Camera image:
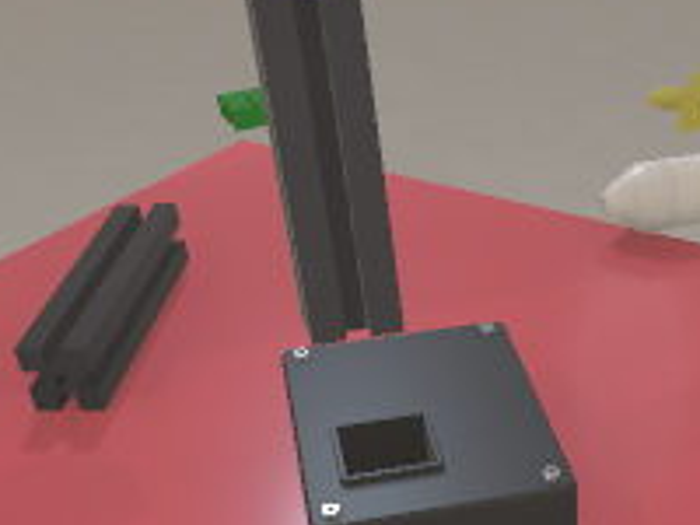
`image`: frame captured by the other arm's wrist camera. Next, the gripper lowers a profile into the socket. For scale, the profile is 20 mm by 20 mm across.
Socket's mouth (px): (385, 443)
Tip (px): (352, 324)
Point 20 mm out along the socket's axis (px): (375, 370)
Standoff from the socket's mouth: 31.9 mm
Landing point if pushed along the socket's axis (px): (370, 443)
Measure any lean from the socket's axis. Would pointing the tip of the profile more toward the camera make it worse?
Yes
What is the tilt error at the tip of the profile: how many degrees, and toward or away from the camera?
9° toward the camera
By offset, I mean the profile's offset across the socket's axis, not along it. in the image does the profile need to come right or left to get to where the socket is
right
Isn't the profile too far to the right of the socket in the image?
No
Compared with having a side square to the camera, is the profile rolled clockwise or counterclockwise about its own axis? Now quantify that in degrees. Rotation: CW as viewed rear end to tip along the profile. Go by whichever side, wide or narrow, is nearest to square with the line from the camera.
Counterclockwise, 6 deg
